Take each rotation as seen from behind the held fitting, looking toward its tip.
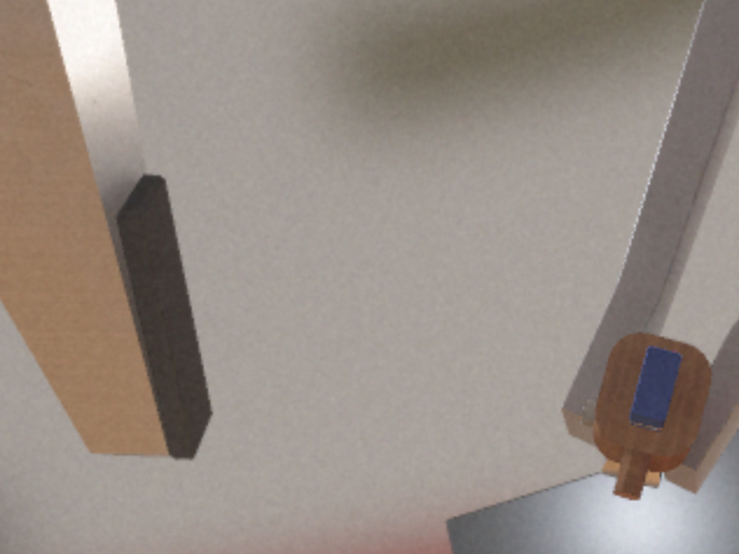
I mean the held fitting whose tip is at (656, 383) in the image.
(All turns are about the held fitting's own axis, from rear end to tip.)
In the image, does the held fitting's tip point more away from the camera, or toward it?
Toward
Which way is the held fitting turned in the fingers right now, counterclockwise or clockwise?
Clockwise
